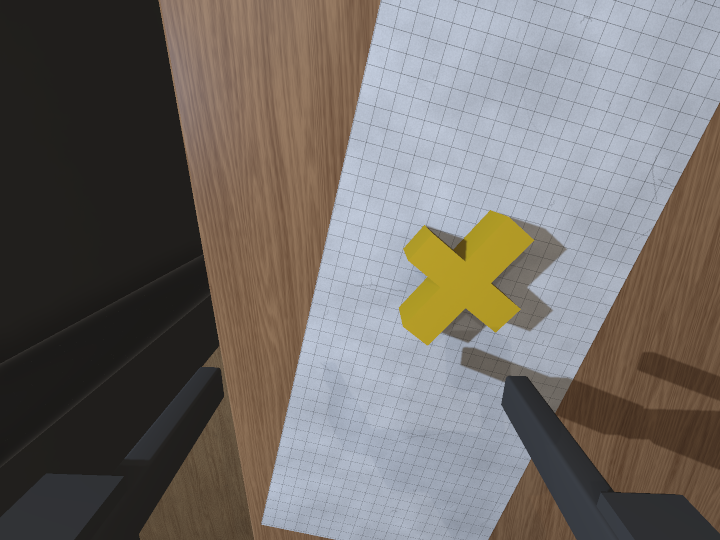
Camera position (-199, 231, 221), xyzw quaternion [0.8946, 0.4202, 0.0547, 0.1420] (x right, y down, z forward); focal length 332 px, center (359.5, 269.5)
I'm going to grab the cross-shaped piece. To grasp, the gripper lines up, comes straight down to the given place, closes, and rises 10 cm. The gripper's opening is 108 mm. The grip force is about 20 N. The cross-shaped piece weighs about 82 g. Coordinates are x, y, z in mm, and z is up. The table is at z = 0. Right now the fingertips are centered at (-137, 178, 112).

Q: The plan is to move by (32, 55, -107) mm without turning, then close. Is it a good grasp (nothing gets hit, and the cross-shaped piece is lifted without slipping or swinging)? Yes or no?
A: Yes
